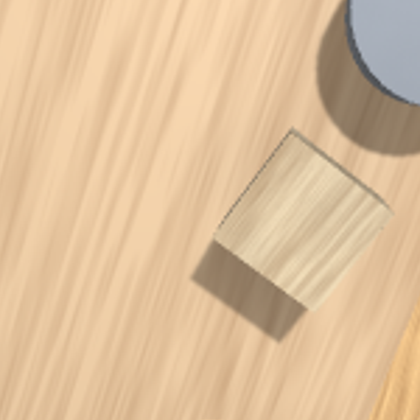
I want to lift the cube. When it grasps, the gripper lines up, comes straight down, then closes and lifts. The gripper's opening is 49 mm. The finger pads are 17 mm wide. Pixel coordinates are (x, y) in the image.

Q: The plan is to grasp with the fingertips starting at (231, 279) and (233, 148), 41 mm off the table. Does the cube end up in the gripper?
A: No.
